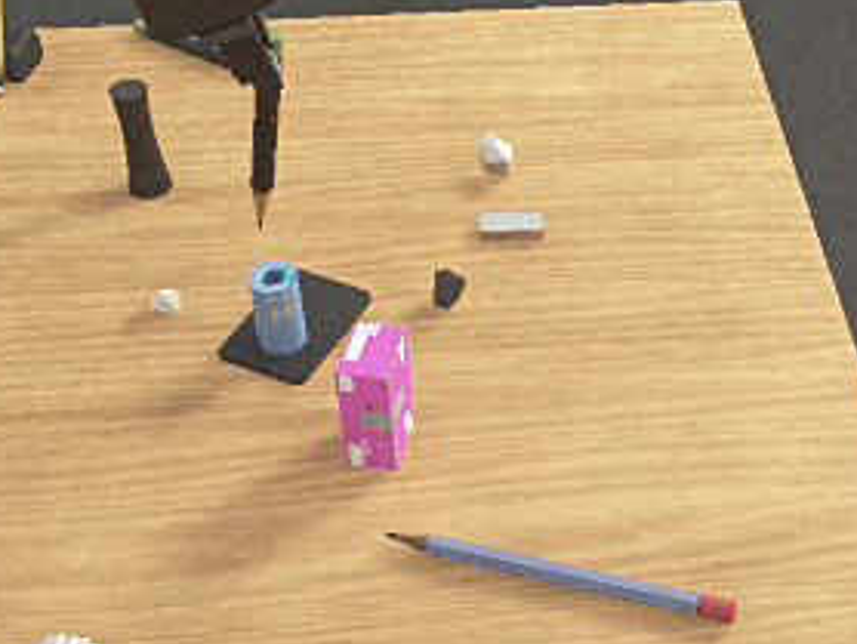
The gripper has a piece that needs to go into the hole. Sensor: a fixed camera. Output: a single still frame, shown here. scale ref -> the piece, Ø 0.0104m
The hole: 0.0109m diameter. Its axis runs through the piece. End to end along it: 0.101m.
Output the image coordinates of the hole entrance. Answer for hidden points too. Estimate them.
x=272, y=276
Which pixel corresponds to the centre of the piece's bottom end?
x=259, y=228
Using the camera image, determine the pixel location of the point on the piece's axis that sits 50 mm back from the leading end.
x=265, y=136
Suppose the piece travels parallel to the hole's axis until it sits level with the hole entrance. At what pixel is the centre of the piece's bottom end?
x=268, y=277
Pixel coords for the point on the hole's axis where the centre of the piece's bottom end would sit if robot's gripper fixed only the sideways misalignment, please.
x=263, y=227
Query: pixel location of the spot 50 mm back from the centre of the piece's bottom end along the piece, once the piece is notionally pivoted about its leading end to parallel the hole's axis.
x=243, y=138
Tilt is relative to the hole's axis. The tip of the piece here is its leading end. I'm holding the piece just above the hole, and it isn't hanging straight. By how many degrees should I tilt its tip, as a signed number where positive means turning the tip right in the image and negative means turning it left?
10°
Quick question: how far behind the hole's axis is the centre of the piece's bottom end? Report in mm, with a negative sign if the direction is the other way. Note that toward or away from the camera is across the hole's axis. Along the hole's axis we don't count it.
-0.1
